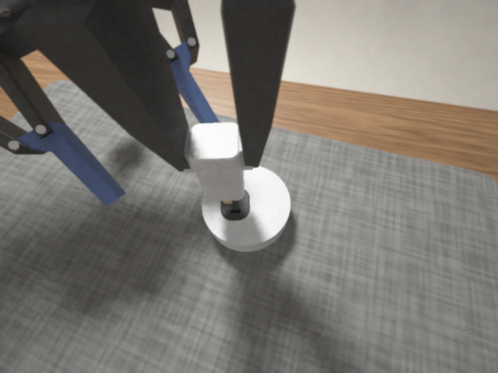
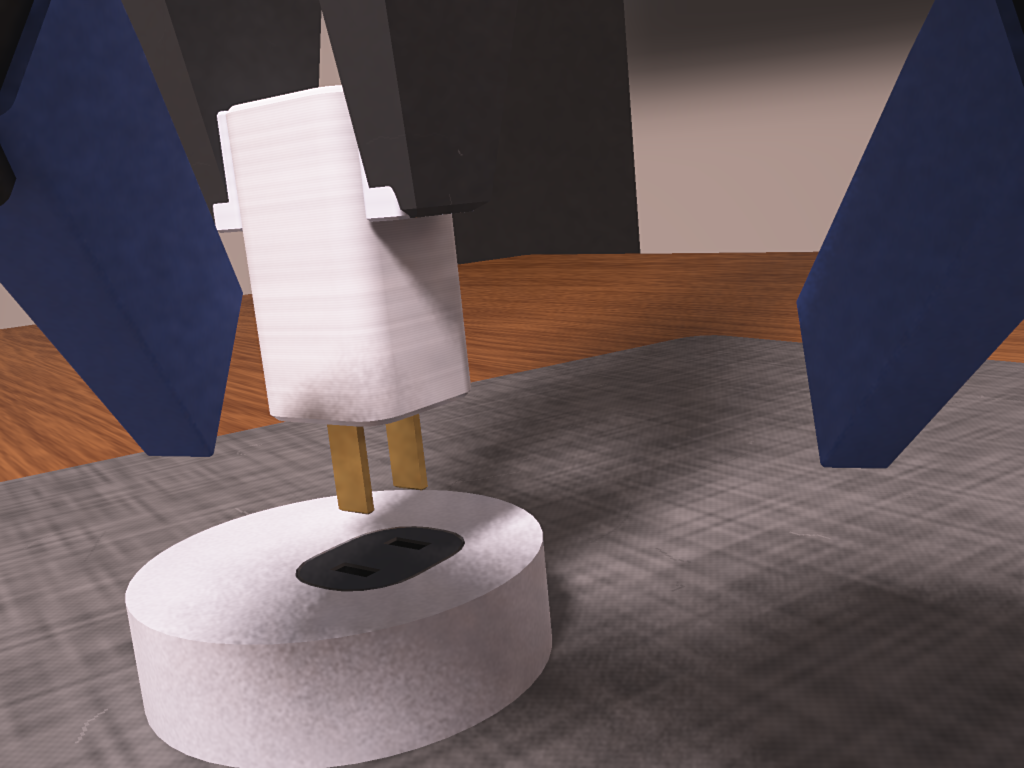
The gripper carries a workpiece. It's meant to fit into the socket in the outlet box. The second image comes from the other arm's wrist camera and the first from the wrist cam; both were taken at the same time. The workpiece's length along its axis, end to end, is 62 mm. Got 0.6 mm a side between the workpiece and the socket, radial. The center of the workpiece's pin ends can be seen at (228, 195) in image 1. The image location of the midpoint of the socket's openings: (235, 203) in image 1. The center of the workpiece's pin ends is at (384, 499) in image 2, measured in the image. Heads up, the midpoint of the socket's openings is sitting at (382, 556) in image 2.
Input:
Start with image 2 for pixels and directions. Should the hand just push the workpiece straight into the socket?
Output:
No. Move the workpiece 1.5 mm to the left and 4.5 mm away from the viewer. Then guide it straight in.
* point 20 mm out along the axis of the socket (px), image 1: (232, 191)
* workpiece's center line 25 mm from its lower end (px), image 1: (223, 177)
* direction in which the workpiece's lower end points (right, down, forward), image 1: [0.03, 0.48, 0.88]
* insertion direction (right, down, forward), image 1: [0.05, 0.48, 0.87]
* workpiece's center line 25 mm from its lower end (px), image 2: (364, 346)
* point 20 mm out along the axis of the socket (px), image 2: (367, 439)
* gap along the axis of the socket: 10.9 mm
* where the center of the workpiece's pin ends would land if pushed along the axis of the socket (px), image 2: (392, 564)
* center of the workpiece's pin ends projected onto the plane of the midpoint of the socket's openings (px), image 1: (229, 201)
